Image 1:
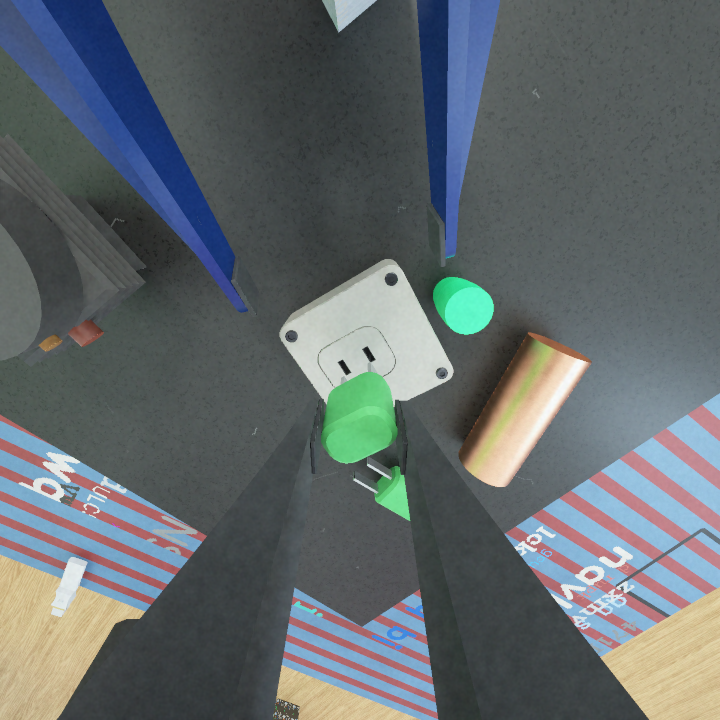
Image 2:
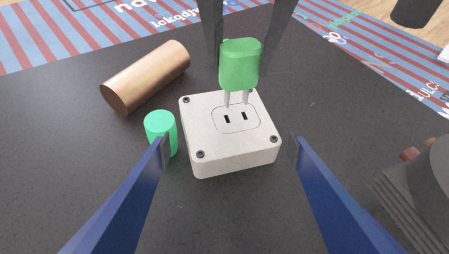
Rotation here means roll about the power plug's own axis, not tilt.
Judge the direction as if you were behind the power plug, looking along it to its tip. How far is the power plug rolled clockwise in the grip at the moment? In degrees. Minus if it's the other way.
-31
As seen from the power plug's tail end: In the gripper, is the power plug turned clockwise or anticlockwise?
Anticlockwise
